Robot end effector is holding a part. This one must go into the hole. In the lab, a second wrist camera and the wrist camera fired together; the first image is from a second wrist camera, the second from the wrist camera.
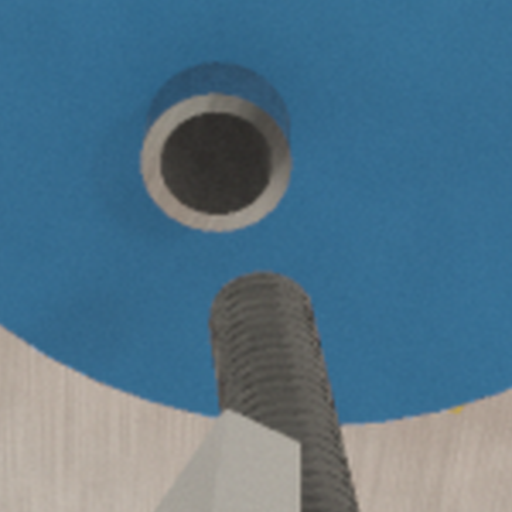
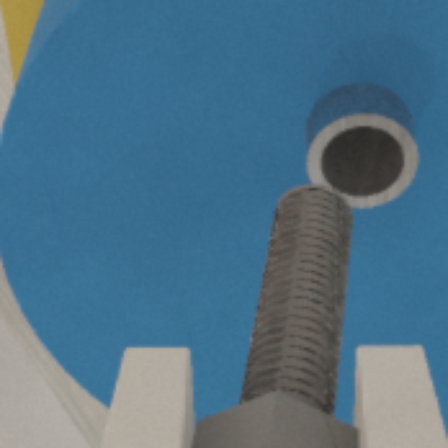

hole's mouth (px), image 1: [216, 164]
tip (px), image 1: [259, 313]
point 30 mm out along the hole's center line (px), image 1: [208, 312]
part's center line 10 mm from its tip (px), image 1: [271, 374]
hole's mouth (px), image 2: [362, 162]
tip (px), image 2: [314, 215]
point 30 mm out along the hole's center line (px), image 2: [378, 299]
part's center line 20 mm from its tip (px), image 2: [299, 318]
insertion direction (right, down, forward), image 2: [0.02, -0.59, 0.81]
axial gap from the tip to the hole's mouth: 18 mm
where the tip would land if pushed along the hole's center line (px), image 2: [309, 138]
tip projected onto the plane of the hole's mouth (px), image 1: [259, 225]

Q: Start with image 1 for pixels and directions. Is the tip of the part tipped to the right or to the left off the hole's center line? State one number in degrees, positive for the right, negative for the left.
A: -6

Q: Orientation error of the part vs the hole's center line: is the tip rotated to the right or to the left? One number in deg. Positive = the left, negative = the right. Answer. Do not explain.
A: 6

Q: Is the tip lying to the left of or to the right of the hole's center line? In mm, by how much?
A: 5 mm right

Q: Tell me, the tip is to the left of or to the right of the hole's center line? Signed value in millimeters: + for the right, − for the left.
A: 5

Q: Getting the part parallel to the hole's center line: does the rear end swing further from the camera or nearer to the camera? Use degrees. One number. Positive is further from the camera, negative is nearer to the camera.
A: -3

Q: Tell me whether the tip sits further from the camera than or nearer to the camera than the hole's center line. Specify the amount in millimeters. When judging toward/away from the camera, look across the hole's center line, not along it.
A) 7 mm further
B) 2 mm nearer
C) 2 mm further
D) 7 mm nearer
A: A

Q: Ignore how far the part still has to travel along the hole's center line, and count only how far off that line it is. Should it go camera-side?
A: Yes.

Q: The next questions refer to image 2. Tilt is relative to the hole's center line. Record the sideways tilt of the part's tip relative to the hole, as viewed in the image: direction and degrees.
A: Right, 6°

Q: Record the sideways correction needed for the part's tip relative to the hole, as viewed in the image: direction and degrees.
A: Left, 6°
